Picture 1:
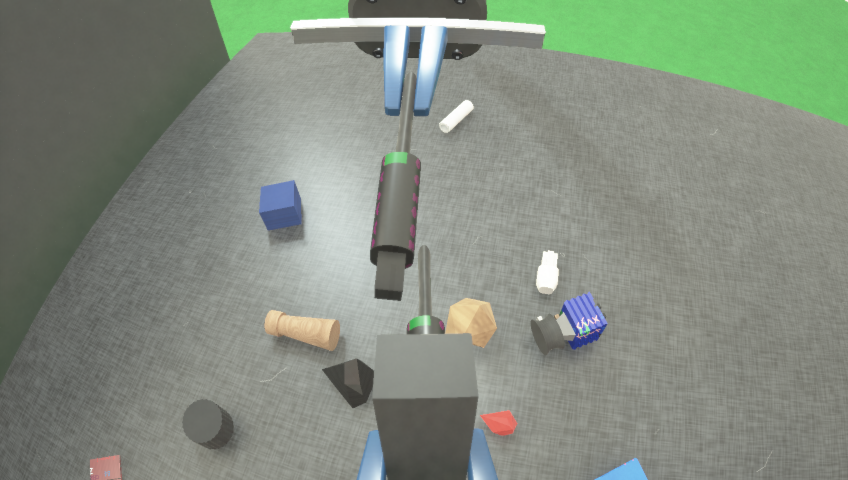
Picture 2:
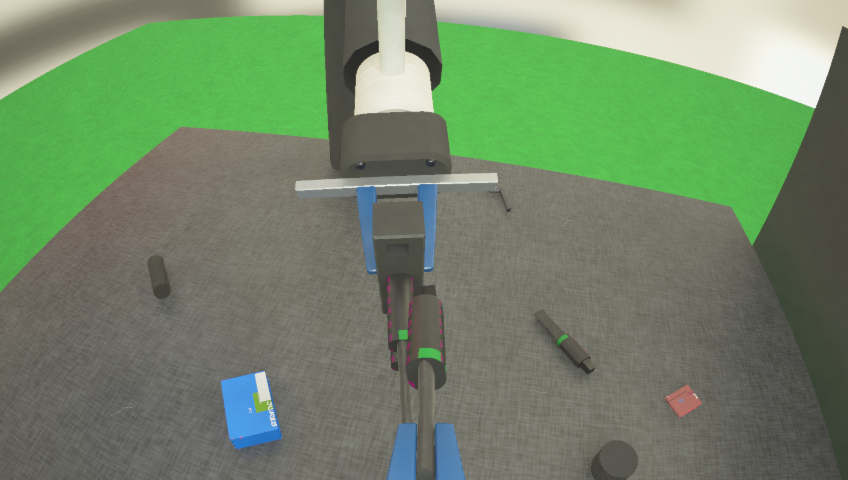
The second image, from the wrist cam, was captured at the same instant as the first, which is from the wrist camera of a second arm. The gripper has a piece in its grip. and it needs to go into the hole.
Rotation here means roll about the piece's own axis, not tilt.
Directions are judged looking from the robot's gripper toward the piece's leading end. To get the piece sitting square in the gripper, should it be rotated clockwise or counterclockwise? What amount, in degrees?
clockwise, 6.8 degrees
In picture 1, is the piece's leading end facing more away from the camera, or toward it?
toward
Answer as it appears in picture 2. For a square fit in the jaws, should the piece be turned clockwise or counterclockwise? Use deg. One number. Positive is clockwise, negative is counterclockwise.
+6.8
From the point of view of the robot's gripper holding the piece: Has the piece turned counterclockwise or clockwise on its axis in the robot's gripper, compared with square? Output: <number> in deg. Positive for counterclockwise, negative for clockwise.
+6.8
